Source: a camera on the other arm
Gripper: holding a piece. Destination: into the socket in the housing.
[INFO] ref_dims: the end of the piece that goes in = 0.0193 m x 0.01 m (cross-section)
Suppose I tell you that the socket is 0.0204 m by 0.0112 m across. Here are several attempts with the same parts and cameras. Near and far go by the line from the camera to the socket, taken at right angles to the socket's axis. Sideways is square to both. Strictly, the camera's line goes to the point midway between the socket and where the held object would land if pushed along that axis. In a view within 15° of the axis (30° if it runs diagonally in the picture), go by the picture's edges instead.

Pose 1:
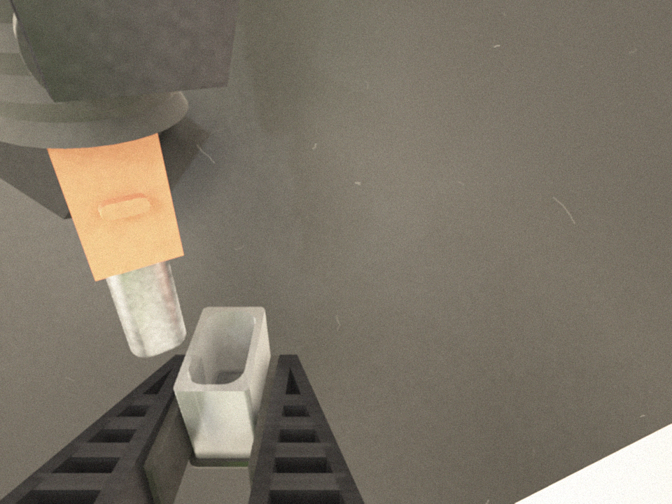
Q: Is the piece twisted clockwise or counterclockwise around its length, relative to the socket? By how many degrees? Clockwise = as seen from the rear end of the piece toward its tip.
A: Counterclockwise, 33 deg
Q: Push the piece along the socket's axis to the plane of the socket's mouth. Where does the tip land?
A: [158, 346]
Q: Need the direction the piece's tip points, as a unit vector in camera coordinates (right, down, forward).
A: [-0.02, 0.84, 0.55]

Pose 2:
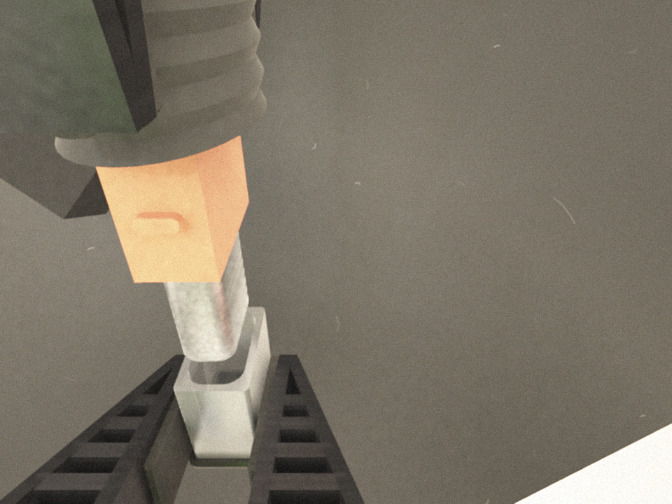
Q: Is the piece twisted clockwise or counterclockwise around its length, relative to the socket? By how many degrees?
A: 0 deg
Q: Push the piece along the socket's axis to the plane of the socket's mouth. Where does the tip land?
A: [222, 344]
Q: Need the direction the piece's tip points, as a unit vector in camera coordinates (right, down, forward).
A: [0.00, 0.83, 0.56]

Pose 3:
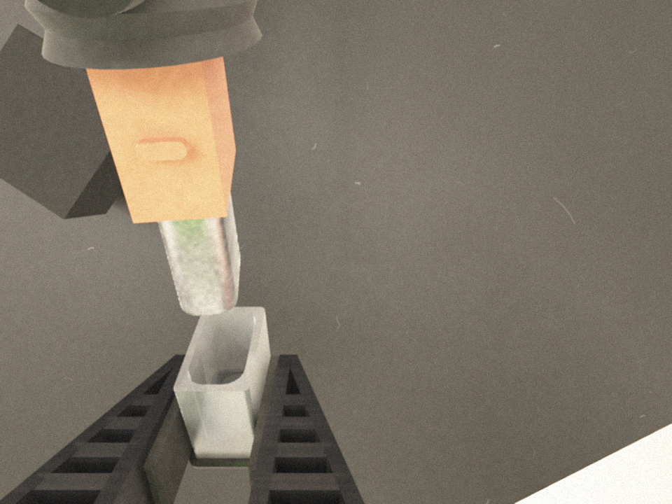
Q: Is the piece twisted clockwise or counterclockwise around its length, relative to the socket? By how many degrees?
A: Counterclockwise, 8 deg
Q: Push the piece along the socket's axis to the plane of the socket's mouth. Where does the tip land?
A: [224, 337]
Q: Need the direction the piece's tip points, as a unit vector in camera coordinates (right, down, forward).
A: [0.00, 0.83, 0.56]

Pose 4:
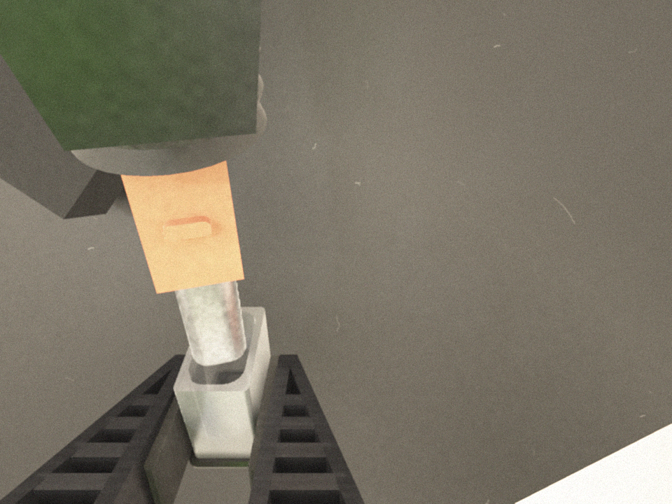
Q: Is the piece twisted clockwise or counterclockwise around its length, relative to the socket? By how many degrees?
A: Counterclockwise, 16 deg
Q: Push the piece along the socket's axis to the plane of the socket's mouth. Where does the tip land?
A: [221, 344]
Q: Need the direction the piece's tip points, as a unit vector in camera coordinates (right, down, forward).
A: [0.00, 0.83, 0.56]

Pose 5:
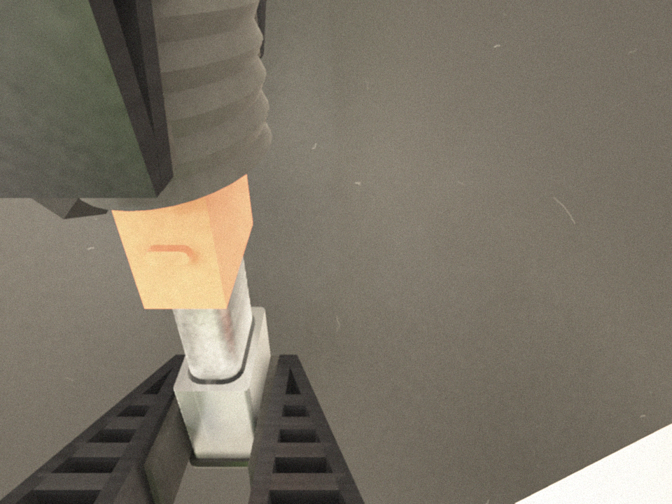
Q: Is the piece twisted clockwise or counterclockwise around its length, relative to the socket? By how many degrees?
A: 0 deg
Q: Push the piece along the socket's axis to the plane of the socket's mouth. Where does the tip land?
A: [223, 344]
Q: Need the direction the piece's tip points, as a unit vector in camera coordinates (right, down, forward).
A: [0.00, 0.83, 0.56]

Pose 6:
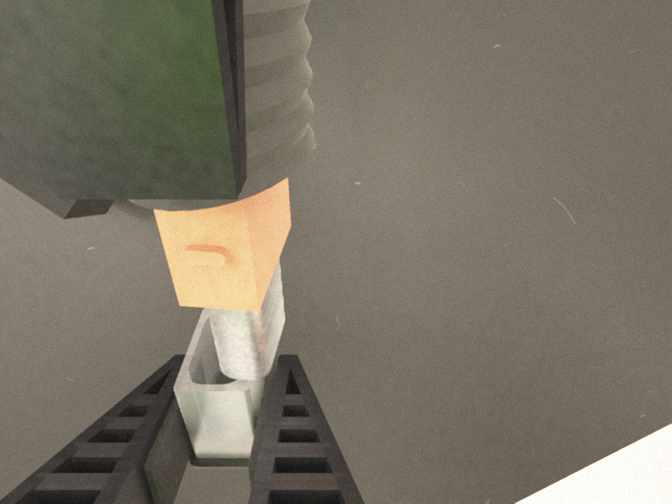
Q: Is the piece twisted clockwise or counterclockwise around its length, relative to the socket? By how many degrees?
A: Clockwise, 6 deg
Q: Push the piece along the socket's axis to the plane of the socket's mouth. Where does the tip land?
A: [255, 344]
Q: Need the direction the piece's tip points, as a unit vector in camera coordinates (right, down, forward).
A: [0.00, 0.83, 0.56]

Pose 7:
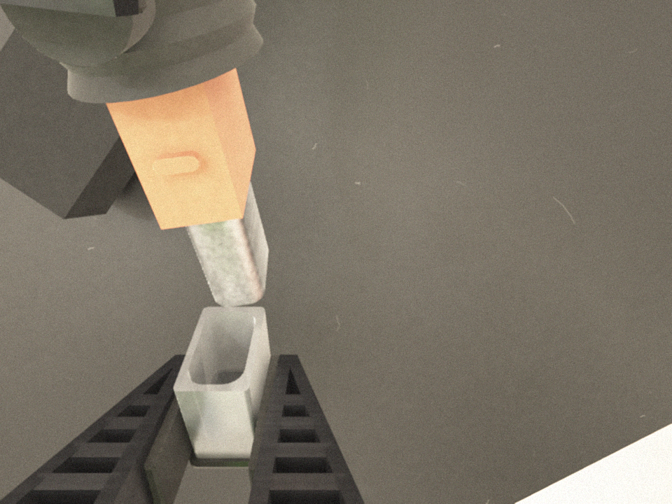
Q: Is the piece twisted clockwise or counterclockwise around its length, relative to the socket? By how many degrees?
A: Counterclockwise, 4 deg
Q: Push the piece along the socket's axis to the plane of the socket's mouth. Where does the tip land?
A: [250, 317]
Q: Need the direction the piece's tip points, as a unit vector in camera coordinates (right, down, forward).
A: [0.12, 0.79, 0.60]
